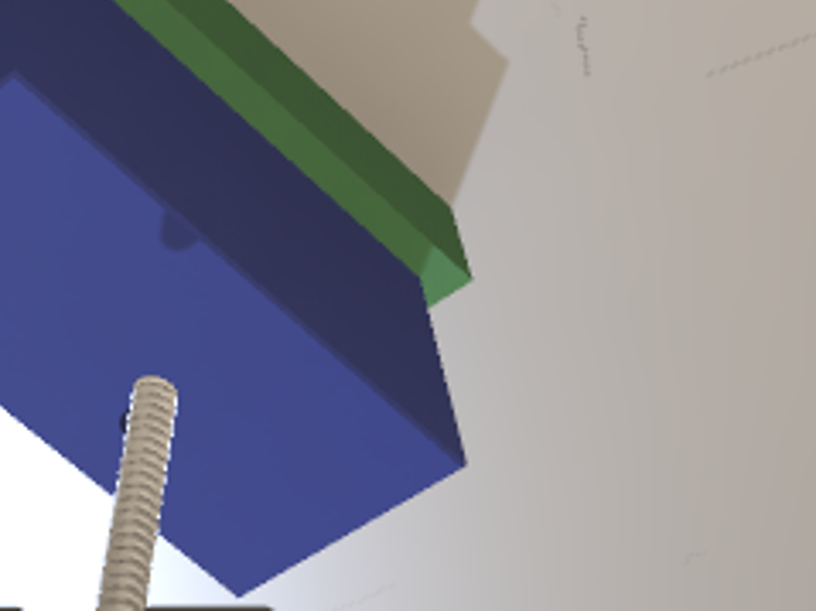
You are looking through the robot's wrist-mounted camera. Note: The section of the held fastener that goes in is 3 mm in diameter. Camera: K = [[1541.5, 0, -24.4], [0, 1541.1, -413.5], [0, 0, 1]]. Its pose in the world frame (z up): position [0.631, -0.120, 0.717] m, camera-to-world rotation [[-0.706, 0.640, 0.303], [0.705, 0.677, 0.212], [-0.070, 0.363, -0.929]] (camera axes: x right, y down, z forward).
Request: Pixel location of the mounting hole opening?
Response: x=146, y=424
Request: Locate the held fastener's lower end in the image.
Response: x=155, y=389
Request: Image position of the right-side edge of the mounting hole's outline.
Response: x=174, y=424
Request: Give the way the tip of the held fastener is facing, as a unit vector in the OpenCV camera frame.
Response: [0.24, -0.47, 0.85]
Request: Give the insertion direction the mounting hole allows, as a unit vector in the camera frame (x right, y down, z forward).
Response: [0.07, -0.36, 0.93]
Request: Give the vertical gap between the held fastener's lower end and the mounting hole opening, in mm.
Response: 4.6
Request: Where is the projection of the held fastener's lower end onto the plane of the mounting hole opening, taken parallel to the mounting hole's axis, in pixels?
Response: x=153, y=333
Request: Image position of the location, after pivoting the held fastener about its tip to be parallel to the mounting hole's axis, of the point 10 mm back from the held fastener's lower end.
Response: x=162, y=530
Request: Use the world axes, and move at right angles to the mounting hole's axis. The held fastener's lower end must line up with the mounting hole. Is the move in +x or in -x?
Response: +x
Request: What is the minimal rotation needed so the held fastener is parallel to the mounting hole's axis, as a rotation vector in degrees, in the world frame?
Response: [-2, -12, 0]
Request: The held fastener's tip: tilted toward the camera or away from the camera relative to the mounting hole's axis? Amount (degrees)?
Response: 6° toward
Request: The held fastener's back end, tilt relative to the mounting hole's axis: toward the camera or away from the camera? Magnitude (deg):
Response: 6° away
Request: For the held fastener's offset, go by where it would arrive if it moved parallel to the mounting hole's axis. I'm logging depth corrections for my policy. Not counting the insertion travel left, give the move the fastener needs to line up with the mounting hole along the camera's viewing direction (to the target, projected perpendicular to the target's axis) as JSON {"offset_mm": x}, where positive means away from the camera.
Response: {"offset_mm": 8.5}
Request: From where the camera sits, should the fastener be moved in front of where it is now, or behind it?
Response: behind
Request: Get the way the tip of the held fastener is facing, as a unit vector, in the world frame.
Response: [-0.21, 0.04, -0.98]
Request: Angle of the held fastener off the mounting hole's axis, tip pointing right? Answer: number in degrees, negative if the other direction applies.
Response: 11
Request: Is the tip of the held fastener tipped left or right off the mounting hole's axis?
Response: Right
